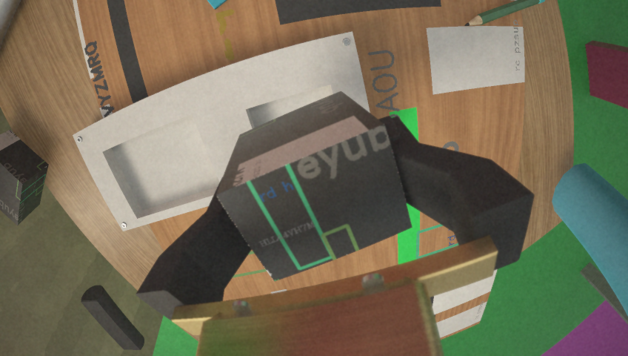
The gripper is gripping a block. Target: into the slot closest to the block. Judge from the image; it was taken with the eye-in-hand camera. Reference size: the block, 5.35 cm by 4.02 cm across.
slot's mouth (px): [296, 127]
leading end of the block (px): [305, 148]
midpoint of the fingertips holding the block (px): [314, 169]
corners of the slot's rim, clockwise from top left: [245, 109], [330, 84], [344, 144], [265, 167]
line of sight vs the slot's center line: 16 degrees
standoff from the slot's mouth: 41.2 mm
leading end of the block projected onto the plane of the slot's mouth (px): [298, 126]
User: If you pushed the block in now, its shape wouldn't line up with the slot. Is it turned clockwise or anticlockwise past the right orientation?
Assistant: It's turned anticlockwise past it.
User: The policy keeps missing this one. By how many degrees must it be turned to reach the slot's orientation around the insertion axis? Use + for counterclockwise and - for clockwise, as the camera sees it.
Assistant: -7°
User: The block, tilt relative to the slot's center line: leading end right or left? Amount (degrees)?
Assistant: 1 degree right
